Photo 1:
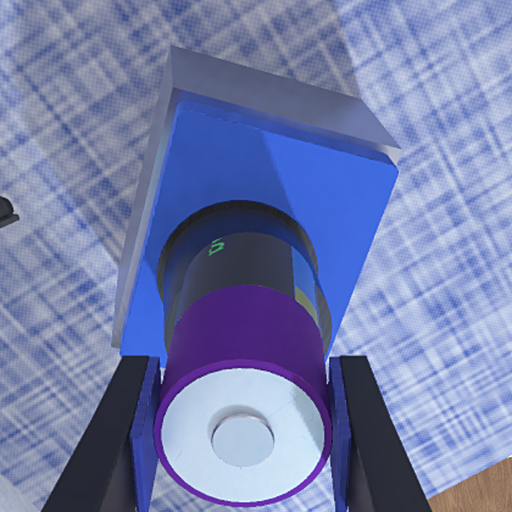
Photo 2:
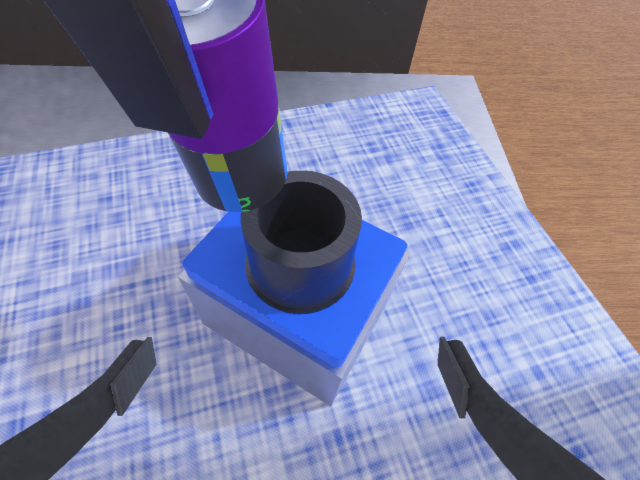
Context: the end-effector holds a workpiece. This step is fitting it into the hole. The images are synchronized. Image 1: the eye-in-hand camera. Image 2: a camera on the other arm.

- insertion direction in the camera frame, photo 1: [-0.11, -0.51, 0.85]
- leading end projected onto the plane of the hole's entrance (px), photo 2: (246, 204)
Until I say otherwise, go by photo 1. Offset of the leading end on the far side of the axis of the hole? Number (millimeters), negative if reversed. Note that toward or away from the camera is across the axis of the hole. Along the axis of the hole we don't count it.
-22.1
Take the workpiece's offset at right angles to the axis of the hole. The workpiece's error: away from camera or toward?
Toward the camera.
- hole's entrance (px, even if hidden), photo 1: (248, 335)
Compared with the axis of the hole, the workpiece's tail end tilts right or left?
left
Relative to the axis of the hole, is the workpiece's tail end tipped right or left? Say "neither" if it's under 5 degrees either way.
left
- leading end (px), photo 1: (249, 294)
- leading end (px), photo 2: (241, 173)
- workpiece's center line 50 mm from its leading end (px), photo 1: (244, 405)
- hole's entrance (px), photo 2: (301, 214)
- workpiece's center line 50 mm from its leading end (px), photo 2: (202, 46)
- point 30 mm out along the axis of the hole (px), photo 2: (302, 159)
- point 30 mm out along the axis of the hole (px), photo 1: (260, 395)
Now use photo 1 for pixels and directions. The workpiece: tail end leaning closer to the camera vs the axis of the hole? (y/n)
yes
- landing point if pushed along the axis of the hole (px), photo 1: (243, 263)
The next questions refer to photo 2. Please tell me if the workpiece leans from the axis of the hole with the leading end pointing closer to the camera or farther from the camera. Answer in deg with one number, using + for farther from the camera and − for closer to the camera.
5.3
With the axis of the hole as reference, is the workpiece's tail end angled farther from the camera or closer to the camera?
closer
